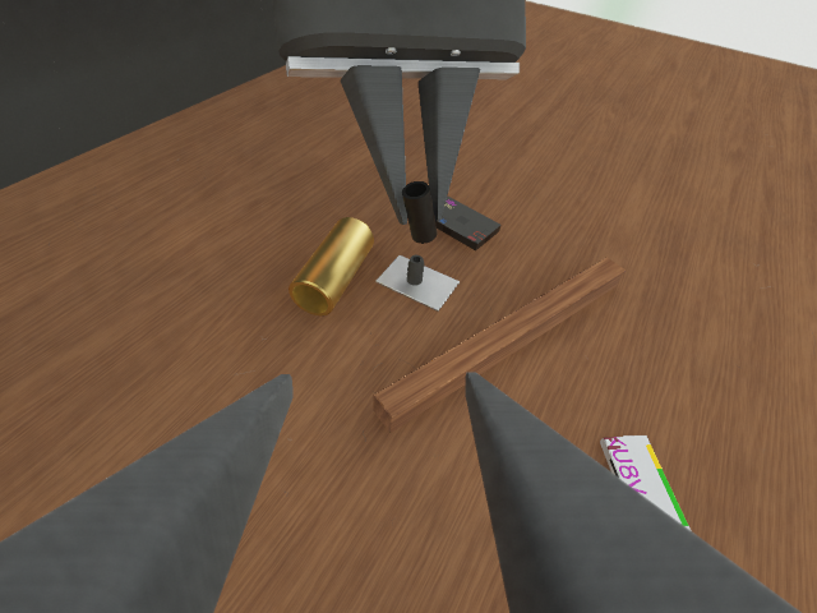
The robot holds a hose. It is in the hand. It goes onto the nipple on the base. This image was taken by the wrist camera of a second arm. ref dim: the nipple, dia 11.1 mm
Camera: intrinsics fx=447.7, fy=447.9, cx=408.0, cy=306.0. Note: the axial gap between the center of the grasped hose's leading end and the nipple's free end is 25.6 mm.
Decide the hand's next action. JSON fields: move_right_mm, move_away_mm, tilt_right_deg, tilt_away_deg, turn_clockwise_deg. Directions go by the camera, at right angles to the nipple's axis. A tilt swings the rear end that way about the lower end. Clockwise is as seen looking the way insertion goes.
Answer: {"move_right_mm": -2.9, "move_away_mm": 6.2, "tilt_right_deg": 13, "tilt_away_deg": 5, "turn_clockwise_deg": 0}
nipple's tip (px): [416, 259]
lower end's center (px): [424, 234]
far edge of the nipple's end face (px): [417, 255]
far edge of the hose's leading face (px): [425, 226]
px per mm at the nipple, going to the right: 1.6
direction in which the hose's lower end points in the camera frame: [0.17, 0.61, 0.78]
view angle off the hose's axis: 47°
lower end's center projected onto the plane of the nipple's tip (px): [420, 266]
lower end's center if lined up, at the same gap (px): [420, 227]
